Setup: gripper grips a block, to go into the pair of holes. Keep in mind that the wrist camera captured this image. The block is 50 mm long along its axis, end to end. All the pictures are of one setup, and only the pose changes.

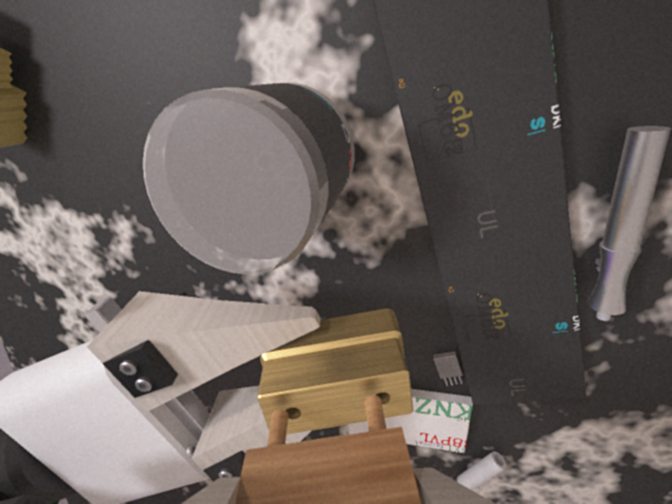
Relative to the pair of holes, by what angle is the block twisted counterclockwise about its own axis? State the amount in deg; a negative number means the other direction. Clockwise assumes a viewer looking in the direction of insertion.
-1
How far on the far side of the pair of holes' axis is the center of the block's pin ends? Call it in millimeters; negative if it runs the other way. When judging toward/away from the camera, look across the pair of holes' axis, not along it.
-2.4
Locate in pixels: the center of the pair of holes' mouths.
(337, 405)
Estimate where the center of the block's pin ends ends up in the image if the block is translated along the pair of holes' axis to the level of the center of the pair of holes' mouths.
(326, 401)

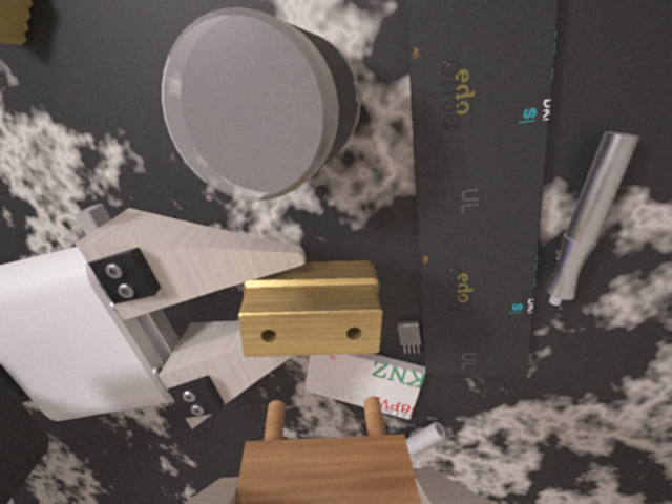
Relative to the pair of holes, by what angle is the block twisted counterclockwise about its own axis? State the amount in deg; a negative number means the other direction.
0
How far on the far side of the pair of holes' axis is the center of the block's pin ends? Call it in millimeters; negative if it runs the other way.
10.4
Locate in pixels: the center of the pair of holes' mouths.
(311, 334)
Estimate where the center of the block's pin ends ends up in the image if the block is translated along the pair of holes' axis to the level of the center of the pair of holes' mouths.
(323, 357)

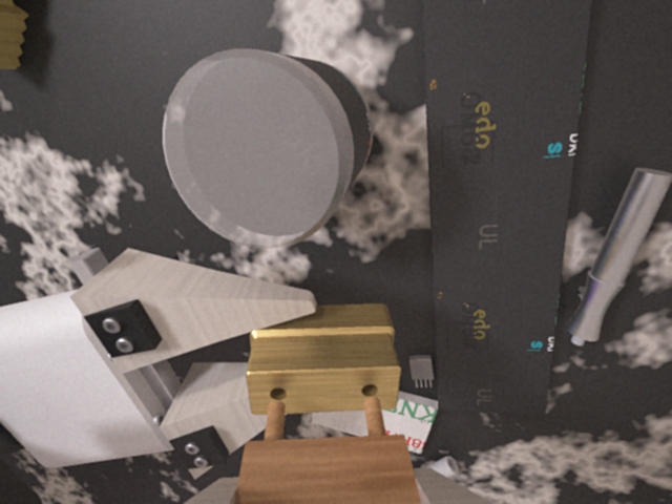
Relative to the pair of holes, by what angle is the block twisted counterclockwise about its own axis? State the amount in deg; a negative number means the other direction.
0
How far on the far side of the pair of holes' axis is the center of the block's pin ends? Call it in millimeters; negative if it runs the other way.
0.0
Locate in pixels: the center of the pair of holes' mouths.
(324, 392)
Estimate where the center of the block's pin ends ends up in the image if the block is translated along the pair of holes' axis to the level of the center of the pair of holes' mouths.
(324, 392)
